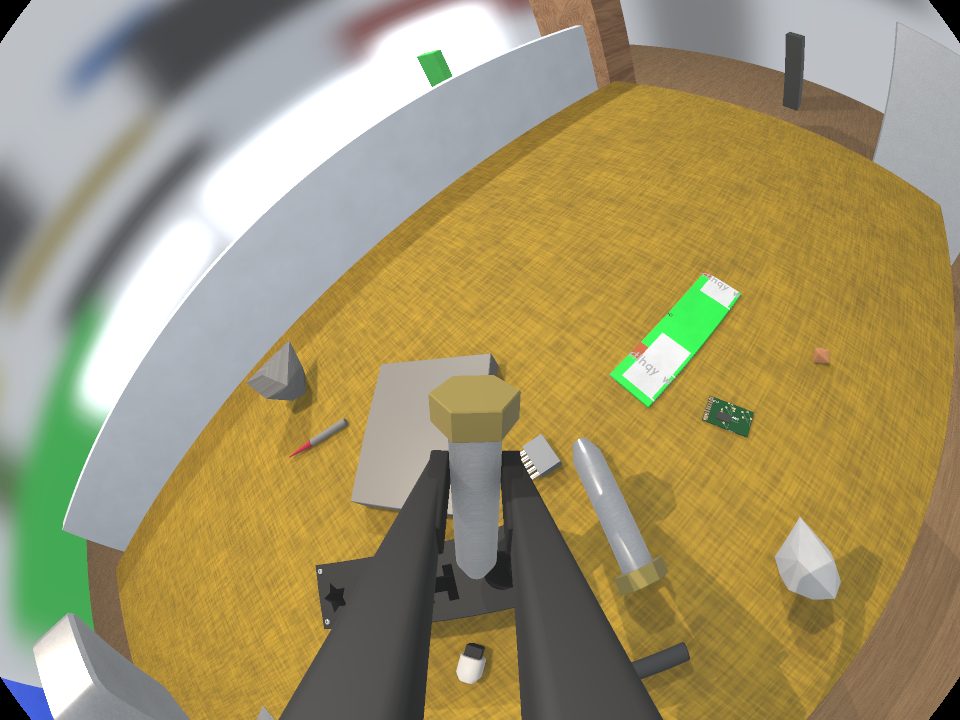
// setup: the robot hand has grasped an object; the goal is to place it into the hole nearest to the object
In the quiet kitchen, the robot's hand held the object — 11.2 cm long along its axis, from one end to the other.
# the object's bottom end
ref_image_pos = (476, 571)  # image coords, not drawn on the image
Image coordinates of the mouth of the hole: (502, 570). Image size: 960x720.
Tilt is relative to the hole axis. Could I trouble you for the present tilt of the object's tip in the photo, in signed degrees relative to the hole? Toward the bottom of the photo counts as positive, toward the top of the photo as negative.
+33.9°

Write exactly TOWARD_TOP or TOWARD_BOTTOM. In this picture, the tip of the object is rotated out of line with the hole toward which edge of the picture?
TOWARD_BOTTOM

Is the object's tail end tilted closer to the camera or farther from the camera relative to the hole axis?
Closer

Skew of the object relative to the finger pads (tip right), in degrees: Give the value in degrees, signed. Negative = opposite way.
0.0

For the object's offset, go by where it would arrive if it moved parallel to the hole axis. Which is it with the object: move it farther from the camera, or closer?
Move it closer to the camera, 12 mm.

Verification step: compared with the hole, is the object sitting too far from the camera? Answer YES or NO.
YES
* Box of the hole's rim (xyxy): [483, 551, 522, 589]
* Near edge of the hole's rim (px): (522, 567)
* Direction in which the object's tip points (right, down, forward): [0.00, 0.93, 0.37]
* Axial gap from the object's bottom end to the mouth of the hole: 10 mm
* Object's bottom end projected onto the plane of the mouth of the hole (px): (482, 570)
